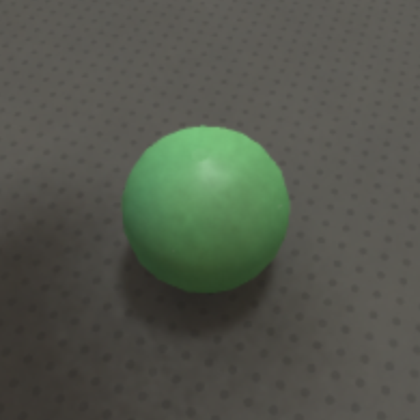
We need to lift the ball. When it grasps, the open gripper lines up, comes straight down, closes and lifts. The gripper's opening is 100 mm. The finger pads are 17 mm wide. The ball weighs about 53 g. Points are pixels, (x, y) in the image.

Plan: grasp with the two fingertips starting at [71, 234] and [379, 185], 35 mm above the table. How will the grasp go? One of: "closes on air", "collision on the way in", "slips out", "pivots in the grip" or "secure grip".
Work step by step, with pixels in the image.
Way in: clear.
The fingers overlap it by 21 mm from their tips.
Width at the pads: 52 mm
Once gripped, the pads press on it about 10° from head-on.
Weight: about 53 g
Center of mass: [207, 209], 6 mm horizontally from the middle of where it's gripped
The pads can hold that.
Answer: secure grip
